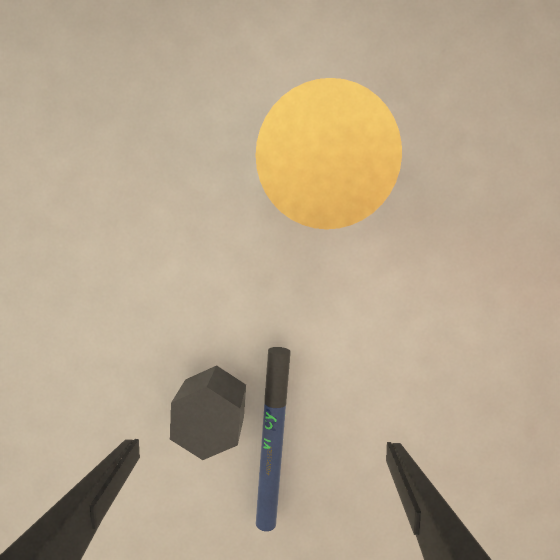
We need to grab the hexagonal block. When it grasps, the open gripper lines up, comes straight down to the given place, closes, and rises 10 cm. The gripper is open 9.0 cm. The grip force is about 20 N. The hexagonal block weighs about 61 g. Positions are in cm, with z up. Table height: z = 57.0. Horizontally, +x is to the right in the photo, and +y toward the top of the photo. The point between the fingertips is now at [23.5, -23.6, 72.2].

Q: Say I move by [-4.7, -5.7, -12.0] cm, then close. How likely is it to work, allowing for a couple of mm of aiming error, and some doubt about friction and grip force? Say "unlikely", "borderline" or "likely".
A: likely

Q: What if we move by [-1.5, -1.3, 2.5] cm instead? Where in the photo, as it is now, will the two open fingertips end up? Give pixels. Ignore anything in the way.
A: [65, 531] and [352, 536]

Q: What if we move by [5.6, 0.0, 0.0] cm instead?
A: [293, 450] and [544, 453]
